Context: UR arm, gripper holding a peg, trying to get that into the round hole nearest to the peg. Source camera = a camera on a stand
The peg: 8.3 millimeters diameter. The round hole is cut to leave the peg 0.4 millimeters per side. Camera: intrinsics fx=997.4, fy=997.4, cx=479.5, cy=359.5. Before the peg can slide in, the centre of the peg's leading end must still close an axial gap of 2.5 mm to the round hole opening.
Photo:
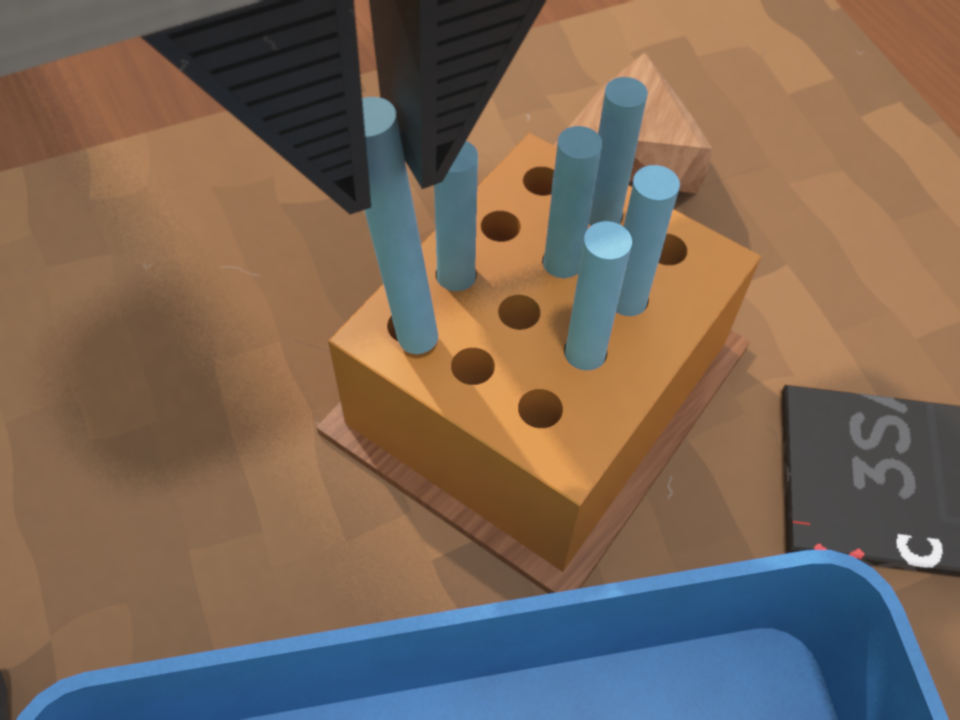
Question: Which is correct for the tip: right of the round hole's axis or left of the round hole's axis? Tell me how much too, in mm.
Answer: Right, 1.8 mm
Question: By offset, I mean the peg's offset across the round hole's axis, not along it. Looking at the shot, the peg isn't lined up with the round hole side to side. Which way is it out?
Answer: Right
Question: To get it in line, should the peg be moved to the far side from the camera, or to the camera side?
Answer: To the far side from the camera, 4.6 mm.
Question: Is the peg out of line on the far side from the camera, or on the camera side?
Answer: On the camera side, 4.6 mm.
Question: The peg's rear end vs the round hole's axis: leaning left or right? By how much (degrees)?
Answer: Left, 5°
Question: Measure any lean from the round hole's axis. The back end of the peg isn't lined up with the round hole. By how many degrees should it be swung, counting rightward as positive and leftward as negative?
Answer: +5°
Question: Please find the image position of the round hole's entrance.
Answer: (408, 325)
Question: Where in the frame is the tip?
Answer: (418, 336)
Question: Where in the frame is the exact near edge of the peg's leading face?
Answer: (419, 353)
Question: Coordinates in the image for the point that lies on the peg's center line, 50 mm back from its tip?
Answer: (380, 167)
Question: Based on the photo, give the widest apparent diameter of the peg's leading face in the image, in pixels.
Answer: 41 px
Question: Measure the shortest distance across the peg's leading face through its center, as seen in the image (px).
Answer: 34 px
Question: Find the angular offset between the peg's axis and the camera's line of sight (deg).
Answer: 34°
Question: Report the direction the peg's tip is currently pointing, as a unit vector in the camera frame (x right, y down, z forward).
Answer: [0.07, 0.52, 0.85]
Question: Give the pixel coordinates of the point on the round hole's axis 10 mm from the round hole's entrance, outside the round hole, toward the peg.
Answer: (406, 297)
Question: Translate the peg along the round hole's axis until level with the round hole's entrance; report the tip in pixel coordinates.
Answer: (418, 343)
